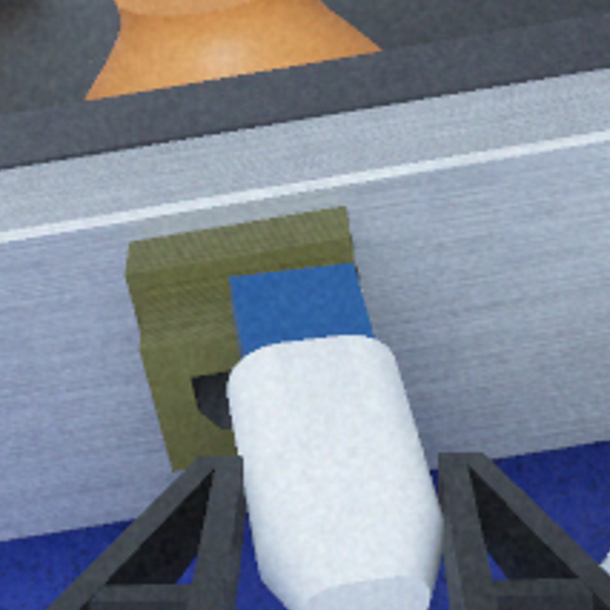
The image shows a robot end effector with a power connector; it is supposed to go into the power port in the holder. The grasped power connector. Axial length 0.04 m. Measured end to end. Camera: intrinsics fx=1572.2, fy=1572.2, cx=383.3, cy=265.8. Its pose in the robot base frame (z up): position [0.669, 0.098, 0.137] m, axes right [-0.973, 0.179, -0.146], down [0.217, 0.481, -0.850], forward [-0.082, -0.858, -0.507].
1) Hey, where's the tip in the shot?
(292, 295)
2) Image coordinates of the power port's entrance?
(255, 395)
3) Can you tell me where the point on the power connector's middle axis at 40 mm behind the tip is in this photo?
(366, 605)
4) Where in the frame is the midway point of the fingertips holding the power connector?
(341, 482)
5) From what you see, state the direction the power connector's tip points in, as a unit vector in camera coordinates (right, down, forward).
[-0.19, -0.62, 0.76]
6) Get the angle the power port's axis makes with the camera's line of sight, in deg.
35 deg
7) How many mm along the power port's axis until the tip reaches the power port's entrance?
9 mm
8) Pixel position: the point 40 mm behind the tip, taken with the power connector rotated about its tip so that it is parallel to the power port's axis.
(305, 557)
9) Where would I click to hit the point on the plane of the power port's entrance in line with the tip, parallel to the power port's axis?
(289, 250)
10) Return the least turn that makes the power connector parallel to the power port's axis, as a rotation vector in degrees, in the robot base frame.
[10, -1, -6]
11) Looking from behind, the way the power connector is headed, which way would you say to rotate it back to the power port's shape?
Counterclockwise.
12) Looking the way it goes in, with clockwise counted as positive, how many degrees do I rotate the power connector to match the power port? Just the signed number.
-8
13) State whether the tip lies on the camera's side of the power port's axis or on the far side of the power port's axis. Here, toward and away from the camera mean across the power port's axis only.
camera's side
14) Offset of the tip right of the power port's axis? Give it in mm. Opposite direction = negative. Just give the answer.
4
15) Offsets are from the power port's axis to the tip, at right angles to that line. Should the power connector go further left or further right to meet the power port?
left
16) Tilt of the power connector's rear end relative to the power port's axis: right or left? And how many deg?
right, 7 deg
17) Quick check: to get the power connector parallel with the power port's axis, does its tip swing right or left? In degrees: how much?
right, 7 deg
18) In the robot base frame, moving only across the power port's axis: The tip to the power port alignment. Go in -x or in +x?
+x
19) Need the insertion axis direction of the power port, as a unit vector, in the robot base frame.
[-0.10, -0.99, 0.00]
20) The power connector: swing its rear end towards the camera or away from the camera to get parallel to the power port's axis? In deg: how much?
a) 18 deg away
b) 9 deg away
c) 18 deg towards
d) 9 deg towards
d
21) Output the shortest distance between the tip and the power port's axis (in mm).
19 mm
